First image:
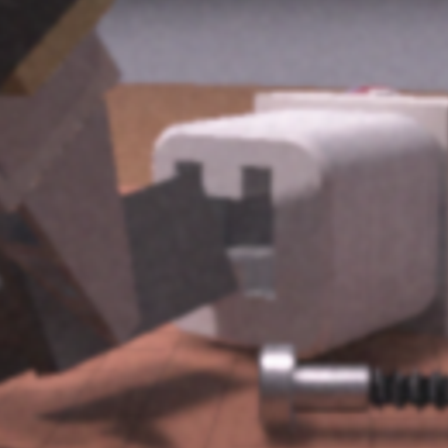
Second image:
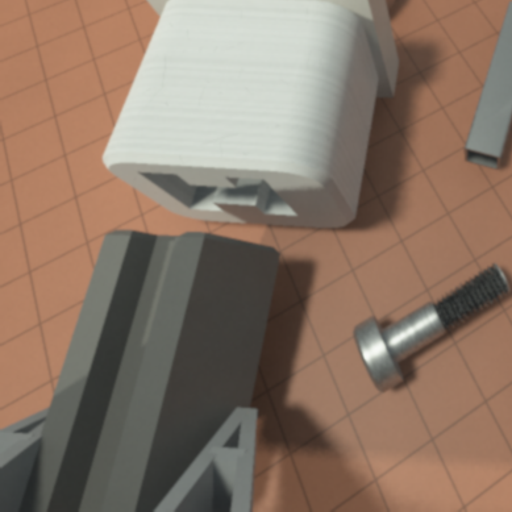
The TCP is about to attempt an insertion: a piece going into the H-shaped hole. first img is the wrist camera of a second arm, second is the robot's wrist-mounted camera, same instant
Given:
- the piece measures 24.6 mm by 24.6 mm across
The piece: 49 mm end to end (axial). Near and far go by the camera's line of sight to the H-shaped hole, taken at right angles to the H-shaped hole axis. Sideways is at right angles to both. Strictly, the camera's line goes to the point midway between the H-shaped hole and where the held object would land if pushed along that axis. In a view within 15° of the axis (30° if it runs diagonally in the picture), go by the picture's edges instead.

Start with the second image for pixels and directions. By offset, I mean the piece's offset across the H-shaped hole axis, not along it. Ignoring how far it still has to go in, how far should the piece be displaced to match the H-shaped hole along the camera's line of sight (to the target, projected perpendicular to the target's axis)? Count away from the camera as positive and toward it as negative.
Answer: -2.6 mm
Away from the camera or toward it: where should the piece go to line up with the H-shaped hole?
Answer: Toward it
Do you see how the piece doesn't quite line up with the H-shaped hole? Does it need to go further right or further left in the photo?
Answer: It needs to go further right.
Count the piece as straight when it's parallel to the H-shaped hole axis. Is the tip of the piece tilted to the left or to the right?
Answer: The tip is tilted to the left.
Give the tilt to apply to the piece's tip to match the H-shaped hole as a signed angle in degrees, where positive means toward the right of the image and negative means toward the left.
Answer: +2°
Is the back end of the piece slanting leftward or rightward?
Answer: It slants rightward.
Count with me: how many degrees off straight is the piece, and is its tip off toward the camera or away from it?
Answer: 6 degrees, toward the camera.
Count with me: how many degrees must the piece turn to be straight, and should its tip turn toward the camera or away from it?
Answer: 6 degrees, away from the camera.
